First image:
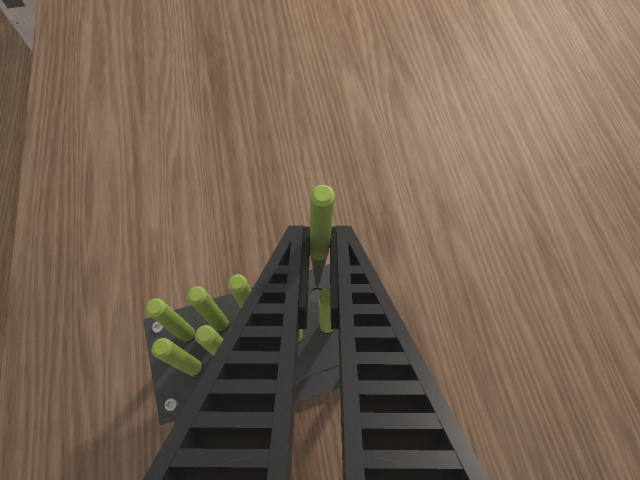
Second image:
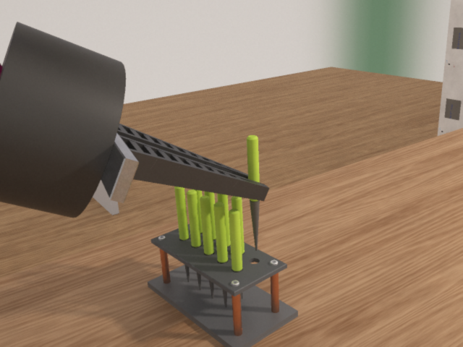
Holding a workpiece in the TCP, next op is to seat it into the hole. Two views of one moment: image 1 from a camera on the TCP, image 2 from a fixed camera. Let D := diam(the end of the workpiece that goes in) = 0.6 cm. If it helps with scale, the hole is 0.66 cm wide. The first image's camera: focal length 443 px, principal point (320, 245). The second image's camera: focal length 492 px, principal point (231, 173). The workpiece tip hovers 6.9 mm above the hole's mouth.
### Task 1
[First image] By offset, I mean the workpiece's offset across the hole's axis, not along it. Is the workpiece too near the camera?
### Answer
No

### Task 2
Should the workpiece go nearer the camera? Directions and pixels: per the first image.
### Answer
Yes

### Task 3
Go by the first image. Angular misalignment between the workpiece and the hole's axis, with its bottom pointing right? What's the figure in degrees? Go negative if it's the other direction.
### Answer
-2
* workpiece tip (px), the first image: (317, 285)
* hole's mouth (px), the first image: (317, 295)
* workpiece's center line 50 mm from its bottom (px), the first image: (320, 231)
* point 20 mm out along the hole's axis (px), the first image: (316, 278)
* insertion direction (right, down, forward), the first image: [0.00, 0.41, 0.91]
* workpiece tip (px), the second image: (256, 250)
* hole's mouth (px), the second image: (254, 261)
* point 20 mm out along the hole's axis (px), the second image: (252, 231)
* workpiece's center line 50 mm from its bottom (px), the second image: (253, 173)
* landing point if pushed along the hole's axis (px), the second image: (256, 260)
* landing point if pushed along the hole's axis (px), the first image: (317, 290)
